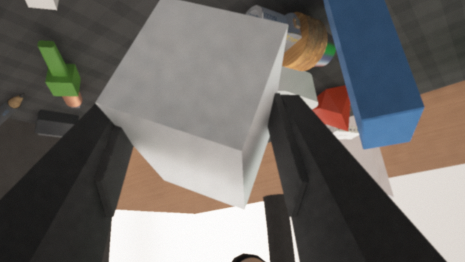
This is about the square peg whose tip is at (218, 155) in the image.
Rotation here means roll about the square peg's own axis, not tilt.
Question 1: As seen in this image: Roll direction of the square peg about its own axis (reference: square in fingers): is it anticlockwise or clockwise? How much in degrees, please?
Clockwise, 21.6°

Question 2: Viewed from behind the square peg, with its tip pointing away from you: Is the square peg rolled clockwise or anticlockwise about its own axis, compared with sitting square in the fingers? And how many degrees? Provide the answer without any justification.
Clockwise, 21.6°

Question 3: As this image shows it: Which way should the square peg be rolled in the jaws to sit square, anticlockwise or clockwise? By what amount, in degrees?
Anticlockwise, 21.6°
